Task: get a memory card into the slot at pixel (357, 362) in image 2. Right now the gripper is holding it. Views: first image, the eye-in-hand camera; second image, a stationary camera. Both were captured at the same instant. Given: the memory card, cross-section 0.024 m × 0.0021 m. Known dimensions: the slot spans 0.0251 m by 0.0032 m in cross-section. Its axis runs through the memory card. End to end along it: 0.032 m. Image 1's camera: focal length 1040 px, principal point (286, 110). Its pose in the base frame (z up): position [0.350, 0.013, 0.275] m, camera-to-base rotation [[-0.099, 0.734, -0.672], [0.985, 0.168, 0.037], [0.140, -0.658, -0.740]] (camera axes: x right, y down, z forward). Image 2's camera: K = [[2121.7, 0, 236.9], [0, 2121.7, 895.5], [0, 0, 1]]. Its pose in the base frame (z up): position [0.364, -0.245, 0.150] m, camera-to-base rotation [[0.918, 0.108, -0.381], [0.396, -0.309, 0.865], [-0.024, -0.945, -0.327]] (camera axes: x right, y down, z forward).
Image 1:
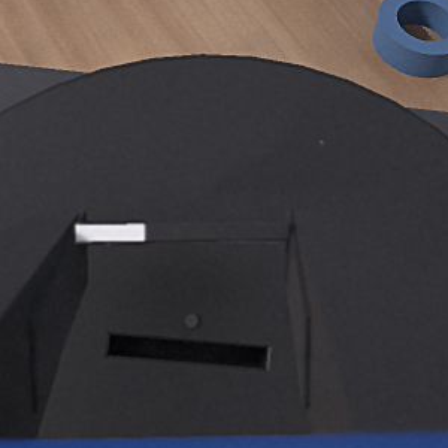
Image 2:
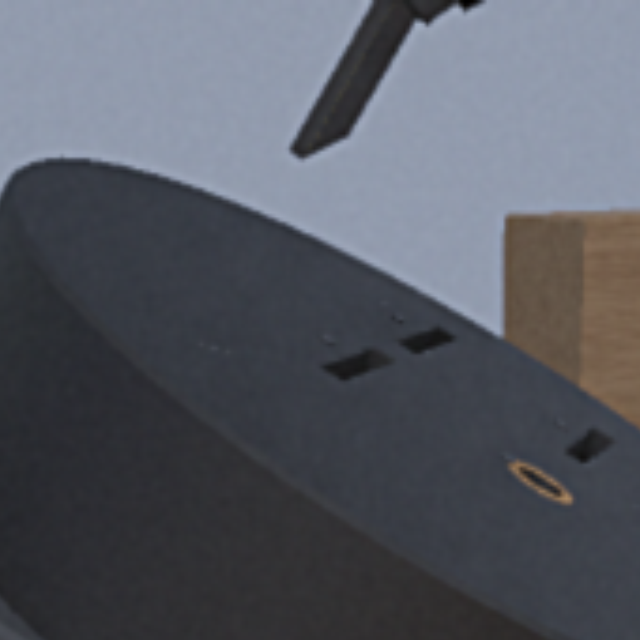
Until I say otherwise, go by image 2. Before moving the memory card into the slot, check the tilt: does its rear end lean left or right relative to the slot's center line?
right
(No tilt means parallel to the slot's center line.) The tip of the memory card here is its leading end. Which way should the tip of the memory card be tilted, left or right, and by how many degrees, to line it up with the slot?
Right, 2 degrees
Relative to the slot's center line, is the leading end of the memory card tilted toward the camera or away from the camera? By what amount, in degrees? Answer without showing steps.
away, 4 degrees
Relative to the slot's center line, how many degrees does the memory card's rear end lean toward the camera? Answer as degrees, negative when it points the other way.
+4
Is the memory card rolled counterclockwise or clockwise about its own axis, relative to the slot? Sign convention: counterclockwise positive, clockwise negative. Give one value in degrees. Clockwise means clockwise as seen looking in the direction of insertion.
+6
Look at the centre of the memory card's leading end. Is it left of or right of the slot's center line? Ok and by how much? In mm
left, 17.0 mm
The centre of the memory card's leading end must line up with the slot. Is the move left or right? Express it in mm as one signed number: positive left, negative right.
-17.0
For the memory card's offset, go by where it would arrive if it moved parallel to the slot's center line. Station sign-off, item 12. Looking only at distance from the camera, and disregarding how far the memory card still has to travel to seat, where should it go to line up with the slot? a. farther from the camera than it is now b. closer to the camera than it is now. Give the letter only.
b
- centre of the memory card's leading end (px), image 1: (193, 235)
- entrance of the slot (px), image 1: (188, 351)
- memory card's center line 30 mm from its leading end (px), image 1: (183, 232)
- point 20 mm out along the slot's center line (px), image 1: (191, 359)
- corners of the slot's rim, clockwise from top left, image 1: (109, 334), (268, 348), (266, 368), (107, 355)
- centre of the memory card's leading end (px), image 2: (318, 144)
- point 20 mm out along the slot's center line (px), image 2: (440, 217)
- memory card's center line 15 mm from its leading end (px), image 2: (384, 30)
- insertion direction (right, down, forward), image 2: [-0.47, 0.76, 0.44]
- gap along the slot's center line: 19.6 mm
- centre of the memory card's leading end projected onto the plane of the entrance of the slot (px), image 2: (241, 289)
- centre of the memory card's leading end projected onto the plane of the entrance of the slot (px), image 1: (191, 242)
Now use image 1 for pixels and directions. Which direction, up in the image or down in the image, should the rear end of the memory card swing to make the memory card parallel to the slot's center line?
up
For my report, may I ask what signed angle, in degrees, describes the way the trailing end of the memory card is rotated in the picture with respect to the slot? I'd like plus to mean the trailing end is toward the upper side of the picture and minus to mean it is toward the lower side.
-2°
